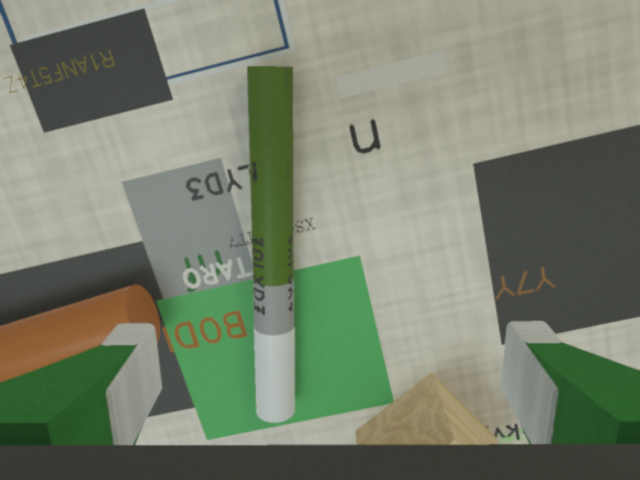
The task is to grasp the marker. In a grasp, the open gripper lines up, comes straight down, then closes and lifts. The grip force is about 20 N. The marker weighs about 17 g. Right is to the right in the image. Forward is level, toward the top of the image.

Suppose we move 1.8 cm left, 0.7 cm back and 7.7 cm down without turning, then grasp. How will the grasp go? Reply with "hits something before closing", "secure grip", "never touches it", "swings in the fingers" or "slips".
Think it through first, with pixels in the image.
Open fingertips: (173, 266) and (384, 264)
Their height above the table: 2.0 cm
Way in: clear.
Between the pads: nothing. They close 0.4 cm short of it.
Answer: never touches it
